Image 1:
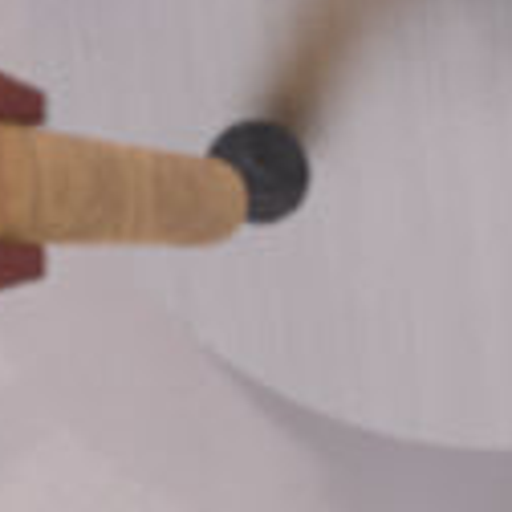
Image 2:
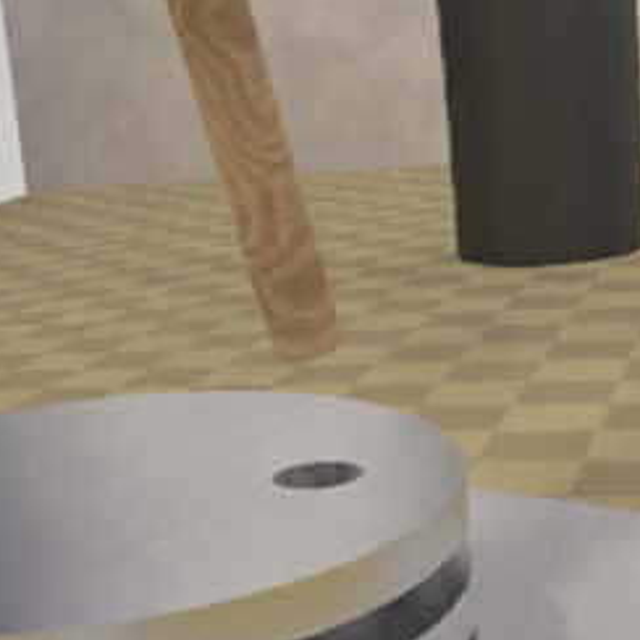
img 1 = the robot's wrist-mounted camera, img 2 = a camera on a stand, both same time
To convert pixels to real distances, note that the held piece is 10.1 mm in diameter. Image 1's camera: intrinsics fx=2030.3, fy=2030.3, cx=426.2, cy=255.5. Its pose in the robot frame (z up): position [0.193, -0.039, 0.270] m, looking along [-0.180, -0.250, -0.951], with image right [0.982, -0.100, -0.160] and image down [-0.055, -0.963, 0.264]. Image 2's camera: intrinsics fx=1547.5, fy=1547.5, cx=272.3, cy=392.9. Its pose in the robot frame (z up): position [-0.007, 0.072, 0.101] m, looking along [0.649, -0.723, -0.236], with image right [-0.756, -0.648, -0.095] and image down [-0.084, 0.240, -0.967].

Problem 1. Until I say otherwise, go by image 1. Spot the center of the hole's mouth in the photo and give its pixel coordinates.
(257, 172)
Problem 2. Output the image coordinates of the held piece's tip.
(203, 202)
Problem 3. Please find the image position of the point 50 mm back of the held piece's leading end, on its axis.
(42, 187)
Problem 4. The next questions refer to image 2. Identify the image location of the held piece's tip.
(308, 346)
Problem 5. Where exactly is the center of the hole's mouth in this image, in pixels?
(318, 475)
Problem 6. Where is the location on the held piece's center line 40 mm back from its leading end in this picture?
(227, 69)
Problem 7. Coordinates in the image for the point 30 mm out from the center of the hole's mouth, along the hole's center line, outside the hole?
(298, 266)
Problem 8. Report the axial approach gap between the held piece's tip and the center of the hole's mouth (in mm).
19 mm
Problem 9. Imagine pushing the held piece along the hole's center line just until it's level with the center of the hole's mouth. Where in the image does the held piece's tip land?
(320, 478)
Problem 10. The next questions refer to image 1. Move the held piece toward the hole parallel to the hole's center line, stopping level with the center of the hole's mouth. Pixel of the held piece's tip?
(244, 164)
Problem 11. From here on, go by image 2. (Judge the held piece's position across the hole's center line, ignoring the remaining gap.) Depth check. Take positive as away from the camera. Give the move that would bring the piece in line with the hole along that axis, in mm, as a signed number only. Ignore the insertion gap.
+2
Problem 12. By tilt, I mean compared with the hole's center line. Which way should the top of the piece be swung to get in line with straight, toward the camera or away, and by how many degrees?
Away from the camera, 11.5°
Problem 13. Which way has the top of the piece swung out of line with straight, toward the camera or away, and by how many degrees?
Toward the camera, 11.5°
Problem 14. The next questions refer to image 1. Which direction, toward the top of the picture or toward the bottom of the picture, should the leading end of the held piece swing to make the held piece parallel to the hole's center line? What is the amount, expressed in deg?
up, 15.3°
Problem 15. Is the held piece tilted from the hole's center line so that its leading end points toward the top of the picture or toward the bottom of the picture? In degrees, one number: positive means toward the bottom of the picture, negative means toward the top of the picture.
15.3
